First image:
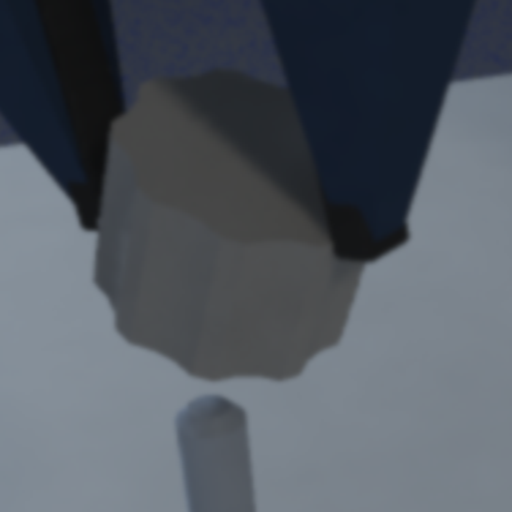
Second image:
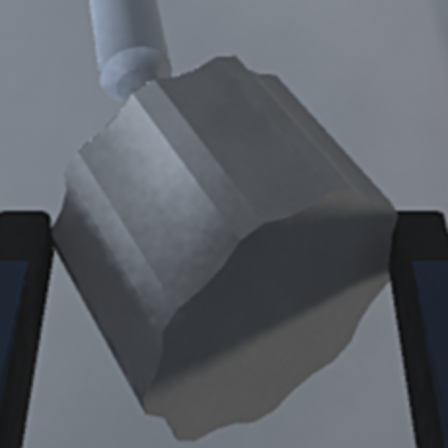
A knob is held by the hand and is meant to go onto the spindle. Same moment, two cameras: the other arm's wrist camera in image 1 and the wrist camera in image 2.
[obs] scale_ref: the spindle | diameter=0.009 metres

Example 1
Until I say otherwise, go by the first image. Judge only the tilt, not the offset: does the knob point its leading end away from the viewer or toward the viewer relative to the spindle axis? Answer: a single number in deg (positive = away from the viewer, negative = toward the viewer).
16
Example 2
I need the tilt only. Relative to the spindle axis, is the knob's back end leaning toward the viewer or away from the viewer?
Toward
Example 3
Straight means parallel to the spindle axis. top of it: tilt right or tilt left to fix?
left
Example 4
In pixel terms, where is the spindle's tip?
(209, 406)
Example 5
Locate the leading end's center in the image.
(222, 294)
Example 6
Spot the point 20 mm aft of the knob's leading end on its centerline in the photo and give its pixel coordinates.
(253, 158)
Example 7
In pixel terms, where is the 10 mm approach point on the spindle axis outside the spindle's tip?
(201, 336)
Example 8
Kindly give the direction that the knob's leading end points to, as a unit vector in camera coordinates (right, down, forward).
[-0.31, 0.60, 0.74]
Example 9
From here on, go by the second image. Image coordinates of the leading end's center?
(174, 168)
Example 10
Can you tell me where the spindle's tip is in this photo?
(138, 85)
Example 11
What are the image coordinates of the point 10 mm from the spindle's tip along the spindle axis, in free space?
(149, 148)
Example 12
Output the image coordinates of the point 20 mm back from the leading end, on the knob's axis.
(277, 312)
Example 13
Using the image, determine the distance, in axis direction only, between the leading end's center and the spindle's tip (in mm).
15.4 mm
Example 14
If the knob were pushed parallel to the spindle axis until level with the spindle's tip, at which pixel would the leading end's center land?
(154, 69)
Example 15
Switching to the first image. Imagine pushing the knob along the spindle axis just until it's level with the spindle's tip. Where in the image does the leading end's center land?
(234, 403)
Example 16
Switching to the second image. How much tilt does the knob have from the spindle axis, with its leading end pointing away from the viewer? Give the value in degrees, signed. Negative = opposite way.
-3
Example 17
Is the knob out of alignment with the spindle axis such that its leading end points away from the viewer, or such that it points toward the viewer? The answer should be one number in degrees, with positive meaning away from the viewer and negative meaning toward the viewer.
-3
